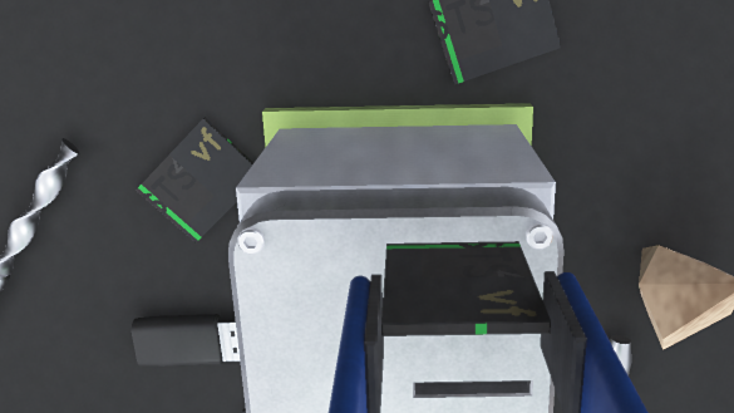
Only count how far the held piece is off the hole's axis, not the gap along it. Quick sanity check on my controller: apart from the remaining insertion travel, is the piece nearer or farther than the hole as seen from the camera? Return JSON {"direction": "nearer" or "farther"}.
{"direction": "nearer"}

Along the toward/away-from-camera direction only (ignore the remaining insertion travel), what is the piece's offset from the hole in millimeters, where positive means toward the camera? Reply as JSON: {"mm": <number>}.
{"mm": 37.8}

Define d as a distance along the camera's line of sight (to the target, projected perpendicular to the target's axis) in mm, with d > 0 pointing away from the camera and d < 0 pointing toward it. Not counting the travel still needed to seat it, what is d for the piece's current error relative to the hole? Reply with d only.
-37.8
